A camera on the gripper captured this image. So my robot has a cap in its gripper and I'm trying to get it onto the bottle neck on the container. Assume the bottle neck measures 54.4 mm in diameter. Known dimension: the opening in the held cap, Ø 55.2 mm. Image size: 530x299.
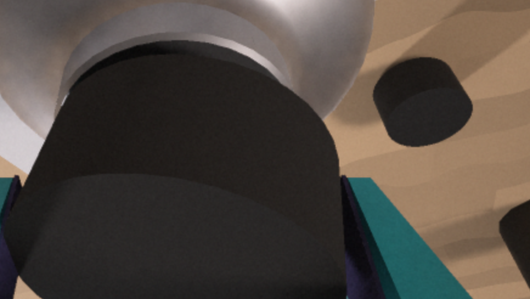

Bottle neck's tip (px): (175, 136)
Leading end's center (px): (190, 167)
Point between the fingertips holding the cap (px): (179, 196)
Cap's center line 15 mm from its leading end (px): (179, 226)
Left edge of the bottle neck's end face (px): (60, 140)
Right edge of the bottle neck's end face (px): (293, 132)
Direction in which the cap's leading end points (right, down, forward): [0.19, -0.70, 0.69]
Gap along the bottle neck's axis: 9 mm
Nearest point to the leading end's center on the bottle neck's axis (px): (176, 166)
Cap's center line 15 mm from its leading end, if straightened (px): (193, 226)
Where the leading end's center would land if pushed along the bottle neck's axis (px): (189, 137)

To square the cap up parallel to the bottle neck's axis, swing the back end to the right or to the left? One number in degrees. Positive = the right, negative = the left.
+10.8

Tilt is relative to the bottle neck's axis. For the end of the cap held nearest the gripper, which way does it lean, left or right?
left
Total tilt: 10.8 degrees
